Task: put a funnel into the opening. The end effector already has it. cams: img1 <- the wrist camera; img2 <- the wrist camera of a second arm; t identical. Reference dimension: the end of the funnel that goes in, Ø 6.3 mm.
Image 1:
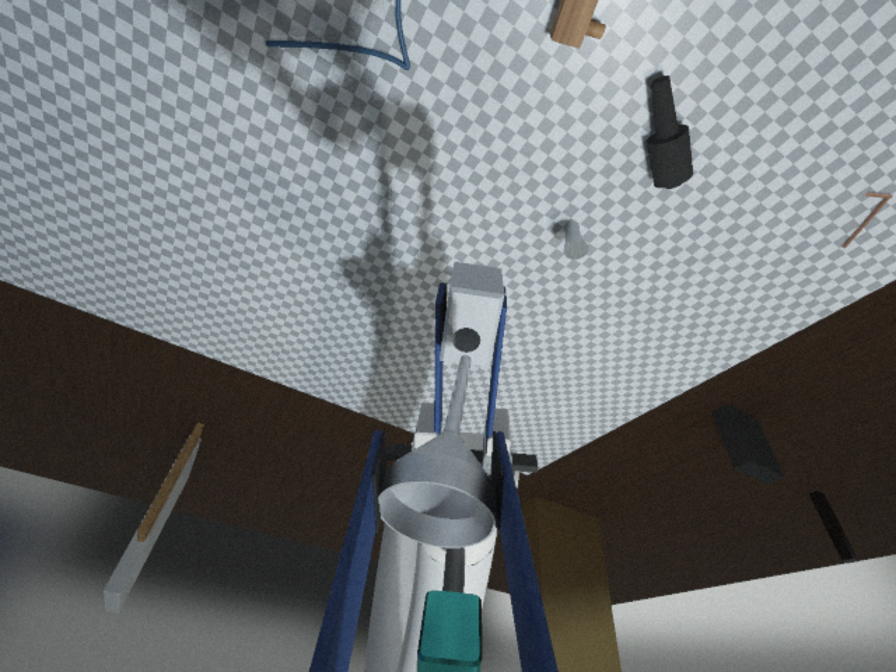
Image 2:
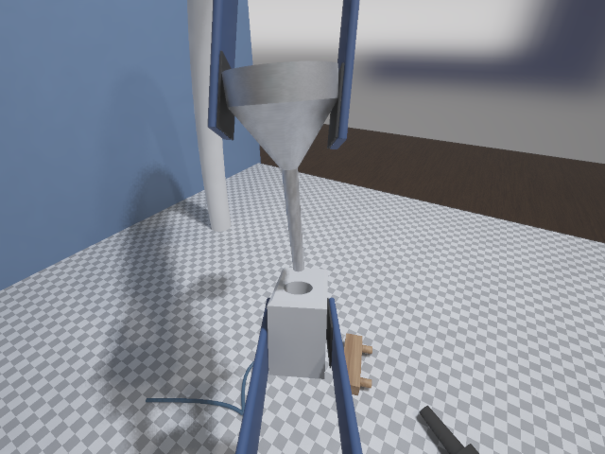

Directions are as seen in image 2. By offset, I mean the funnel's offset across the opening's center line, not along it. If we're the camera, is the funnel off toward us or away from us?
toward us

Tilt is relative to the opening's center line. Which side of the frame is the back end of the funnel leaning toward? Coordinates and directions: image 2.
Left

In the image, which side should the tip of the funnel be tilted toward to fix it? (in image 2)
Left

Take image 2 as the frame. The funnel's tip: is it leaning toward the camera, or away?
away

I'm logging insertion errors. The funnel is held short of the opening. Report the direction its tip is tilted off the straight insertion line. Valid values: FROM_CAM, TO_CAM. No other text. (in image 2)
FROM_CAM
